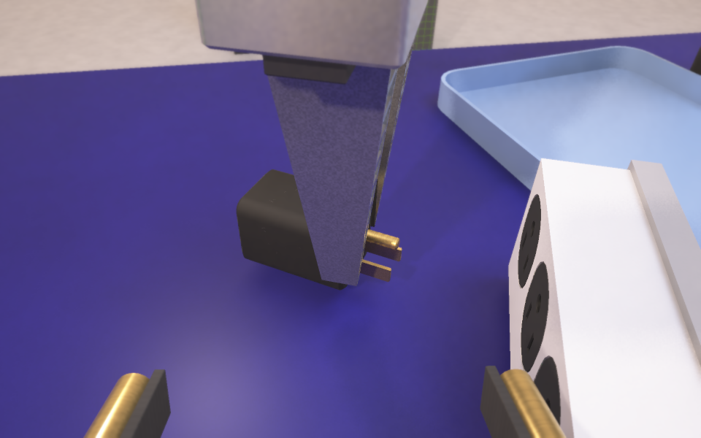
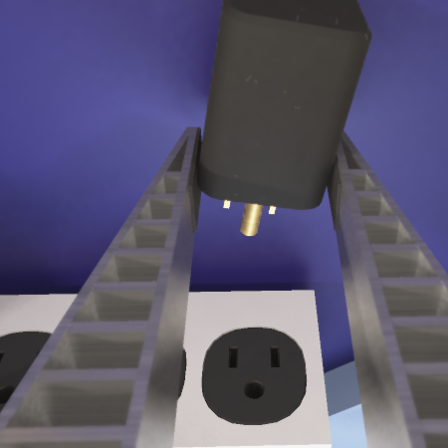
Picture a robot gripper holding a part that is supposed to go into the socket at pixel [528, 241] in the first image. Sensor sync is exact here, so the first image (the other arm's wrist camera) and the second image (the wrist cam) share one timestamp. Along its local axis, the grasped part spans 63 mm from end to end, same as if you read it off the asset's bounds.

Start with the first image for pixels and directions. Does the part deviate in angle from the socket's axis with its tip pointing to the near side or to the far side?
Near side
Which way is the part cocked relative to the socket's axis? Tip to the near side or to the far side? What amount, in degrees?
8 degrees to the near side
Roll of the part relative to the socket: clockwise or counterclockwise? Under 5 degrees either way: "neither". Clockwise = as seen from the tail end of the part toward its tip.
neither
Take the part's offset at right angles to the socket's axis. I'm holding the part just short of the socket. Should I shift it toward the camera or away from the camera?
I should shift it toward the camera.
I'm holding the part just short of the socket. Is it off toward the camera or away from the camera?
It's off away from the camera.
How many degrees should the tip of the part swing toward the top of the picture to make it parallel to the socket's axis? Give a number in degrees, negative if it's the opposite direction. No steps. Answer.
7
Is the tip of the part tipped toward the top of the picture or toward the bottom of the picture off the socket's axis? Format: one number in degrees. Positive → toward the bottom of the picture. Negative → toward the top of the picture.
7
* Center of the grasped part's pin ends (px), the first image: (396, 255)
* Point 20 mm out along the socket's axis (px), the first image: (471, 232)
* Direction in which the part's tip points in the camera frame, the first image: [0.92, 0.27, -0.29]
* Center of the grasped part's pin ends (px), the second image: (248, 216)
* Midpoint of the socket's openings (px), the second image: (254, 371)
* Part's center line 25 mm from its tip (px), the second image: (264, 142)
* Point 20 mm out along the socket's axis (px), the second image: (253, 327)
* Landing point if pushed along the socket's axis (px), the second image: (251, 325)
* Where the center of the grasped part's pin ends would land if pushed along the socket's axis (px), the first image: (517, 276)
